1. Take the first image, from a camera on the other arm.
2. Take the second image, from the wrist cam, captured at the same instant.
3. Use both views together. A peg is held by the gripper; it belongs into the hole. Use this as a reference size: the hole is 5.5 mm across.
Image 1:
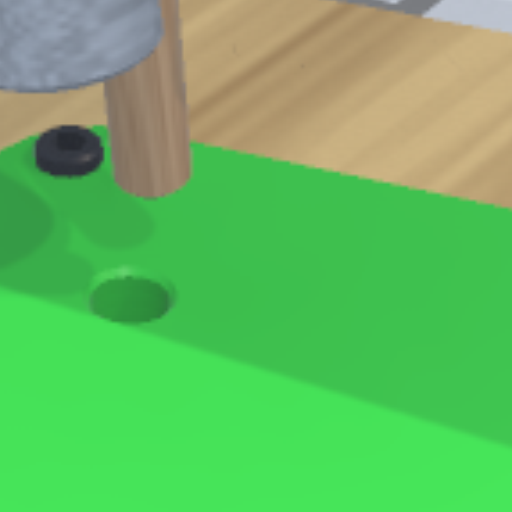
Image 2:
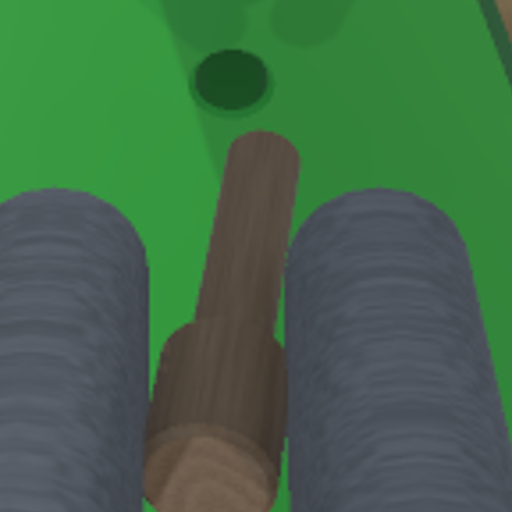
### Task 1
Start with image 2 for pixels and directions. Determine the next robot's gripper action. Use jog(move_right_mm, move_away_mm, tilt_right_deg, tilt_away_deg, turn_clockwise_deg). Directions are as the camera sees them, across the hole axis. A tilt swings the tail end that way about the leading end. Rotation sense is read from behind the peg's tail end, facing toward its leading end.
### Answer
jog(-2.3, 0.0, 8, 1, 0)
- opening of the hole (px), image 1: (130, 295)
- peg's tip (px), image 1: (153, 179)
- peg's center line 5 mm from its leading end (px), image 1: (147, 120)
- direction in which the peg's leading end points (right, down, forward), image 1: [0.12, 0.73, 0.67]
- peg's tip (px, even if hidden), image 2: (264, 154)
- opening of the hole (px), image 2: (231, 83)
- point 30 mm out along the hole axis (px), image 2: (234, 380)
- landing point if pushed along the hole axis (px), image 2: (262, 83)
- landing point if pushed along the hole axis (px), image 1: (151, 279)
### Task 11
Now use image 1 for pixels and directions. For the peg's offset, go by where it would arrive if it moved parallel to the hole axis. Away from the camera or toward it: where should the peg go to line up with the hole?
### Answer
Toward it
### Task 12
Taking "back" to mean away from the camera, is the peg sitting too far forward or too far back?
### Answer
too far back
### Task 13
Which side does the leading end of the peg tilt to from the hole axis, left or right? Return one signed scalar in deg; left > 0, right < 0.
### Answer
-5
